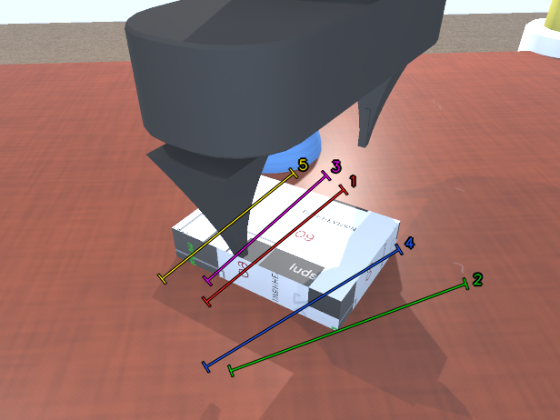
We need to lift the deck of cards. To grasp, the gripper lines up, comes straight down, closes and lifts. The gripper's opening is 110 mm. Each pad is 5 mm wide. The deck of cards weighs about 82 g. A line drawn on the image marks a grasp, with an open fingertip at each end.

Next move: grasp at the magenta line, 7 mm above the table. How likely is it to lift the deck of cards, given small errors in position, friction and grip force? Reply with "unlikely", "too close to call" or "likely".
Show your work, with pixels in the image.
Open fingertips: [207, 280] and [326, 175]
Way in: clear.
The fingers overlap it by 11 mm from their tips.
Width at the pads: 63 mm
Once gripped, the pads press on it head-on.
Weight: about 82 g
Center of mass: [286, 239], 15 mm horizontally from the middle of where it's gripped
The pads can hold that.
Answer: likely
